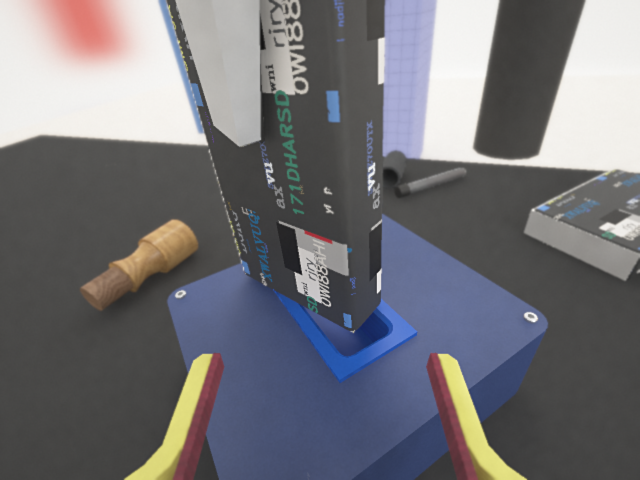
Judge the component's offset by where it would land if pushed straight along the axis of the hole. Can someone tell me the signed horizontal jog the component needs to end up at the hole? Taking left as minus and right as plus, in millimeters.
+5.9 mm

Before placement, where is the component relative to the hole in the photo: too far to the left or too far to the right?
It's too far to the left.

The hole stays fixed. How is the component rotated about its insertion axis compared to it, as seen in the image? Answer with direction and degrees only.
counterclockwise 20 degrees

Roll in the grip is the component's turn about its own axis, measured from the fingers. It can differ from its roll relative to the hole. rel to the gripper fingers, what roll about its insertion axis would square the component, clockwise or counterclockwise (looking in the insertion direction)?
clockwise

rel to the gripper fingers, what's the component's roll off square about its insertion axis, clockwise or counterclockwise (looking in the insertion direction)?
counterclockwise

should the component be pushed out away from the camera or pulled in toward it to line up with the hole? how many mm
pulled in toward the camera, 2.9 mm

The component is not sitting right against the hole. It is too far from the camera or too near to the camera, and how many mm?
Too far from the camera, by 2.9 mm.

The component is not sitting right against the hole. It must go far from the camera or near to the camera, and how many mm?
Near to the camera, by 2.9 mm.
